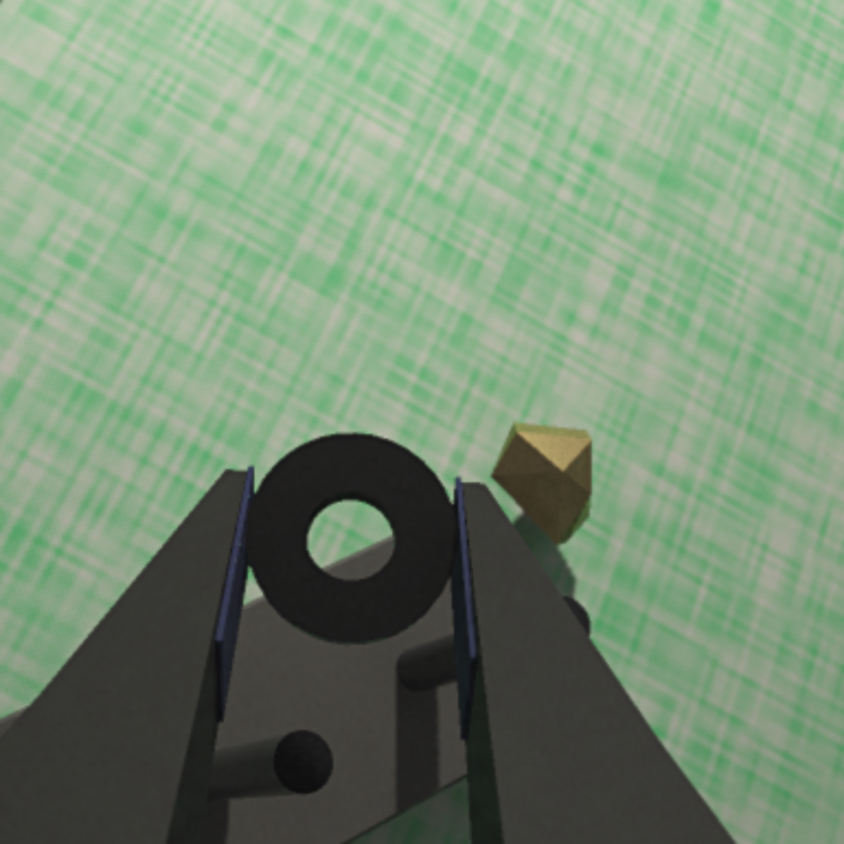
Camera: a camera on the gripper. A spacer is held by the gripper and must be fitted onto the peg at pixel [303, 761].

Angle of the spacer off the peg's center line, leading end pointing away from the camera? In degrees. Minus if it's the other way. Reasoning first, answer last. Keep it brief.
Leading end at [350, 542]
10 mm back along its center line: [351, 531]
If it were straight, that would be at [376, 526]
The difference has a component of 23.7 px towards the camera
At about 7.39 px/mm, that's 23.7 / 7.39 = 3.2 mm
Its rear end leans asin(3.2 / 10) = 19° that way, so its leading end points away from the camera
So: 19
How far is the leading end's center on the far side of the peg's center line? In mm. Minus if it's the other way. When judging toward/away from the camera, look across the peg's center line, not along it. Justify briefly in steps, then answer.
Leading end at [350, 542], peg at [303, 761]
Gap along the axis ≈ 17.0 mm
Pushed straight on, it lands at [312, 567]
Its miss has a component of 81.9 px away from the camera
Scale that way ≈ 6.69 px/mm
Offset = 81.9 / 6.69 = 12.2 mm
So: 12.2
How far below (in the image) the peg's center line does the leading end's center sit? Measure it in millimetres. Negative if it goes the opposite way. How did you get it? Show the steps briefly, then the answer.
Leading end at [350, 542], peg at [303, 761]
Gap along the axis ≈ 17.0 mm
Pushed straight on, it lands at [312, 567]
Its miss has a component of 176.5 px up in the image
Scale that way ≈ 7.16 px/mm
Offset = 176.5 / 7.16 = 24.7 mm
So: -24.7
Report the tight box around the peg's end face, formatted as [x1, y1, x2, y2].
[273, 730, 333, 794]
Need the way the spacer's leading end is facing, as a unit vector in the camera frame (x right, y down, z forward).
[0.08, 0.22, 0.97]
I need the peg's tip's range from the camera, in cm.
17.7 cm
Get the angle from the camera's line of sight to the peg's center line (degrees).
17 degrees
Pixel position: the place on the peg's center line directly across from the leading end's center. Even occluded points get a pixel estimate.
[342, 756]
